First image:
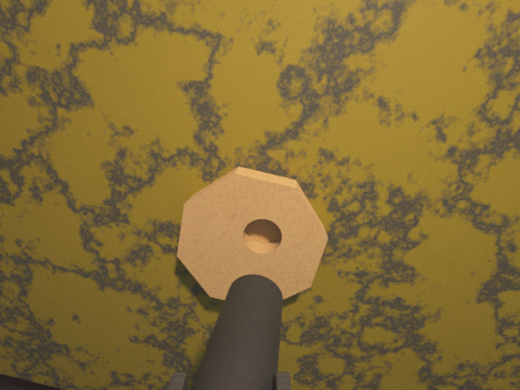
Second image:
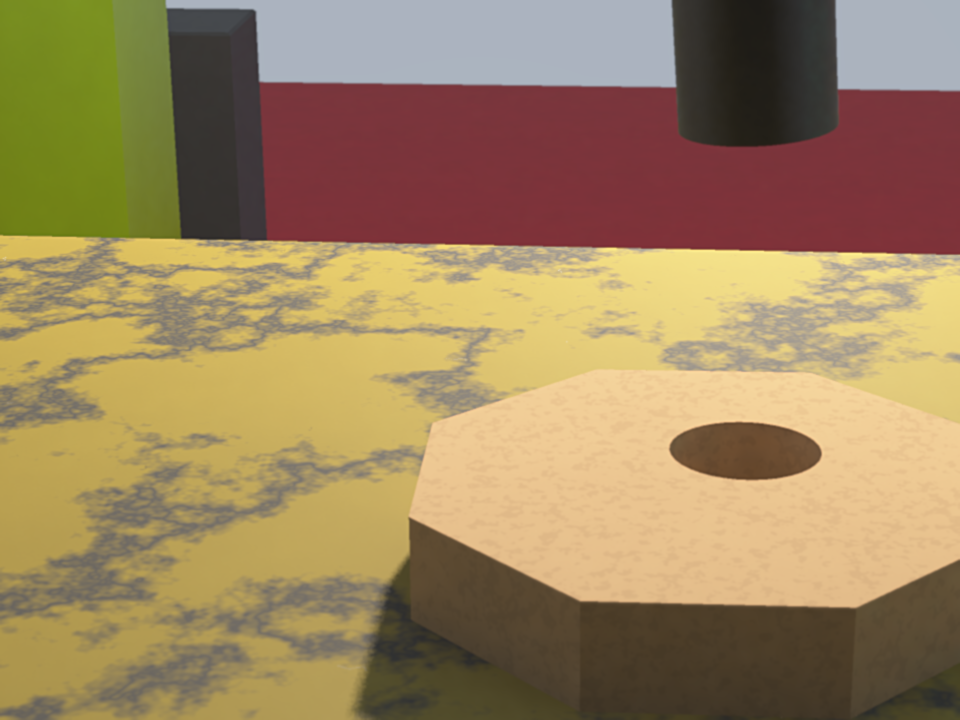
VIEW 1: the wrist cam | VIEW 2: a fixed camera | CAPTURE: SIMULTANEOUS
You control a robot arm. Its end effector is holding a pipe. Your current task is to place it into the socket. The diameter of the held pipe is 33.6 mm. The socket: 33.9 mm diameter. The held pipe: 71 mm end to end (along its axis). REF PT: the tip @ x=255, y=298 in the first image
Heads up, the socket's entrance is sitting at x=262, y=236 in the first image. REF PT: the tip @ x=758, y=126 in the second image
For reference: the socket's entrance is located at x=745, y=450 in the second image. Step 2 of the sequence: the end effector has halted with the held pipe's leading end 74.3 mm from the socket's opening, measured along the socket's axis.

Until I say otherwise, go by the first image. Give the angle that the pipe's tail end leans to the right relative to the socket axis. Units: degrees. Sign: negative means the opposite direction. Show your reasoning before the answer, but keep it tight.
Tip at x=255, y=298
50 mm back along its center line: x=237, y=377
If it were straight, that would be at x=245, y=380
The difference has a component of 8.3 px to the left
At about 2.35 px/mm, that's 8.3 / 2.35 = 3.5 mm
Its tail end leans asin(3.5 / 50) = 4° that way, so its tip points to the right
Answer: -4

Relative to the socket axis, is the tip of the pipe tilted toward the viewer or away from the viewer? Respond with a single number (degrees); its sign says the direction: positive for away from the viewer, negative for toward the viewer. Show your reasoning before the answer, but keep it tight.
If it were straight, the pipe would be seen about 41° from end-on
It's seen about 41° from end-on
Its tail end leans 41 - 41 = 0°
Answer: 0

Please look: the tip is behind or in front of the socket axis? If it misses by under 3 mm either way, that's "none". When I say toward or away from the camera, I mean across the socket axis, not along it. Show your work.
The first image: tip at x=255, y=298, socket at x=262, y=236
The second image: tip at x=758, y=126, socket at x=745, y=450
Let g be the gap along the axis, d the offset away from the first image's camera, and s the offset to the right in the first image
s ≈ 0.1 mm
In the first image it looks 36.8 mm out along the axis: 0.48 g + 0.88 d = 36.8
In the second image it looks 68.0 mm out along the axis: 0.92 g - 0.38 d + 0.07 s = 68.0
Solving: g = 74.4 mm, d = 1.2 mm
Answer: none
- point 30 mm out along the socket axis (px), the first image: x=260, y=255
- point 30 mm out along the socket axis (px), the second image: x=749, y=323
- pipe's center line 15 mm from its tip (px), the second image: x=755, y=56
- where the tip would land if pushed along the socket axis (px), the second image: x=746, y=452
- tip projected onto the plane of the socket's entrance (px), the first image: x=262, y=238

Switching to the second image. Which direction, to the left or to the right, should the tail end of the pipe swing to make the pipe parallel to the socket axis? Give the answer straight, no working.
right

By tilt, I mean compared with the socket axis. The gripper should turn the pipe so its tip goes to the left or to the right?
So the tip goes to the left.
